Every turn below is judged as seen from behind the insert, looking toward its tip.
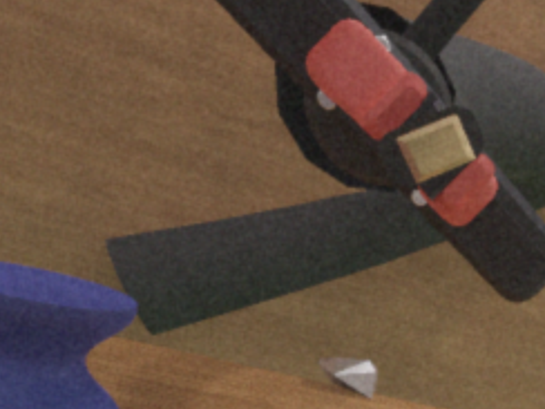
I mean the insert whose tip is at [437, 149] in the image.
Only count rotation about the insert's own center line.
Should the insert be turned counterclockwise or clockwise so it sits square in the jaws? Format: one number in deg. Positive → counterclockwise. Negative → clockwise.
-20
